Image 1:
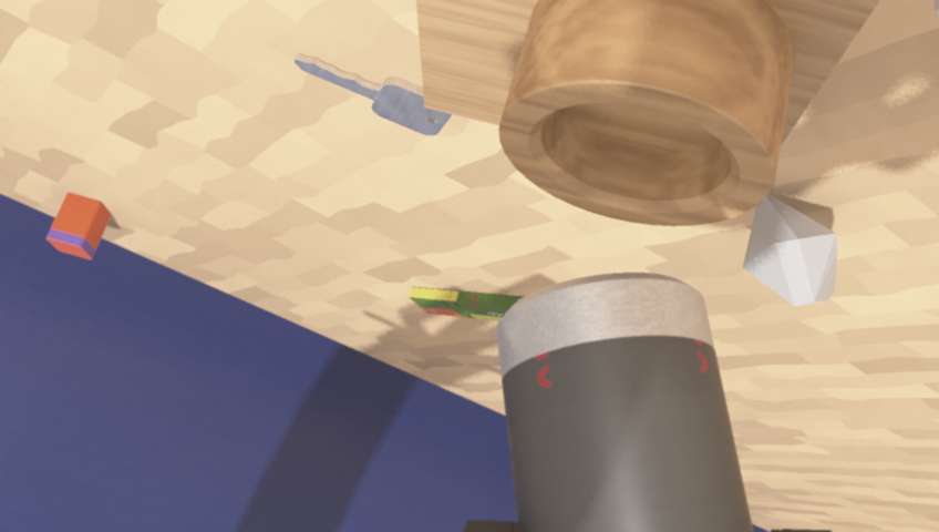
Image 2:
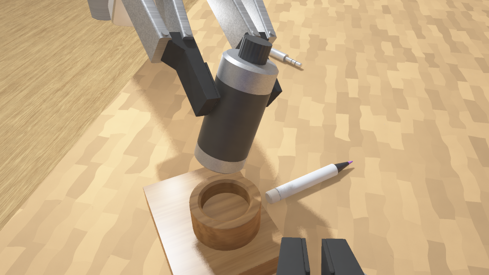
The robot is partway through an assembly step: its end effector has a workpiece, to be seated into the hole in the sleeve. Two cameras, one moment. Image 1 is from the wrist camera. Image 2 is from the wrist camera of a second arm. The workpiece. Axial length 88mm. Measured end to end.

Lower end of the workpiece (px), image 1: [597, 308]
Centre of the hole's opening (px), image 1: [631, 163]
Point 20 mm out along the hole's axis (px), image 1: [610, 254]
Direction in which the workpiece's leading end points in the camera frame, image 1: [-0.10, -0.92, 0.39]
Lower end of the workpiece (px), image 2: [218, 159]
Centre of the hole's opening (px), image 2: [225, 199]
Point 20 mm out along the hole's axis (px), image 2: [224, 180]
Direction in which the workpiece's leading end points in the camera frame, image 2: [-0.30, 0.84, 0.45]
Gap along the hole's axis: 34 mm
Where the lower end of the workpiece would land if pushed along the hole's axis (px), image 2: [220, 192]
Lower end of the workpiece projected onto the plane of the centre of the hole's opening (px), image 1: [636, 143]
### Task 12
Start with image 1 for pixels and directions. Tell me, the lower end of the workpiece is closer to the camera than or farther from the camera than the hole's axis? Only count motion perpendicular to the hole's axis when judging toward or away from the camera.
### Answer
Closer
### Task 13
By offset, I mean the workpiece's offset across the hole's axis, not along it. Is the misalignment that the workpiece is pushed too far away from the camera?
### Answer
No
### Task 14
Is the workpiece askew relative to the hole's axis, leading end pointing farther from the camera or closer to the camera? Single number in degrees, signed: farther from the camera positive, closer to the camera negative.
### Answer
+1
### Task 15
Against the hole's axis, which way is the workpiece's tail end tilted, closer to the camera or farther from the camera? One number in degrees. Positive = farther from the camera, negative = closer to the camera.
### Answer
-1
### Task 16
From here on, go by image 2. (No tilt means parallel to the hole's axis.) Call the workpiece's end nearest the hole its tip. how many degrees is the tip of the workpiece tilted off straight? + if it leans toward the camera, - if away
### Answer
+10°
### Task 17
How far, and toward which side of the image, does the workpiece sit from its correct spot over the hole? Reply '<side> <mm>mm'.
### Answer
left 3mm
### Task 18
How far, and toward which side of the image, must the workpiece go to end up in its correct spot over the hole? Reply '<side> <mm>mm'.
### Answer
right 3mm
